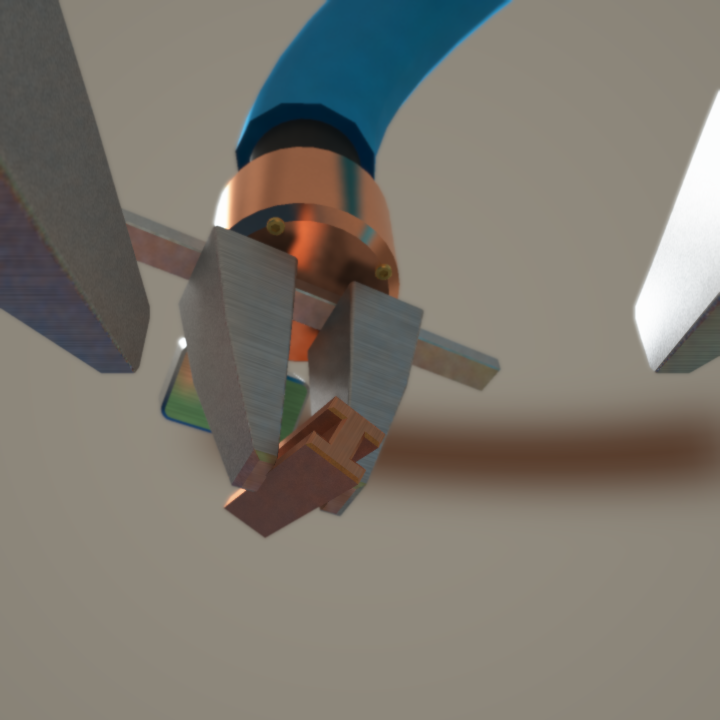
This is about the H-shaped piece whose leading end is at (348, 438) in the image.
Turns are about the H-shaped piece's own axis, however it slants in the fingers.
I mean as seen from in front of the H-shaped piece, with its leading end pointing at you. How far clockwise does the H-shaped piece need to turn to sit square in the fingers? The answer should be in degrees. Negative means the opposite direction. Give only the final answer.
-21.0

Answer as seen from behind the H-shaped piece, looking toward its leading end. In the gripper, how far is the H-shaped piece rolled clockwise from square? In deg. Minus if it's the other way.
-21.0
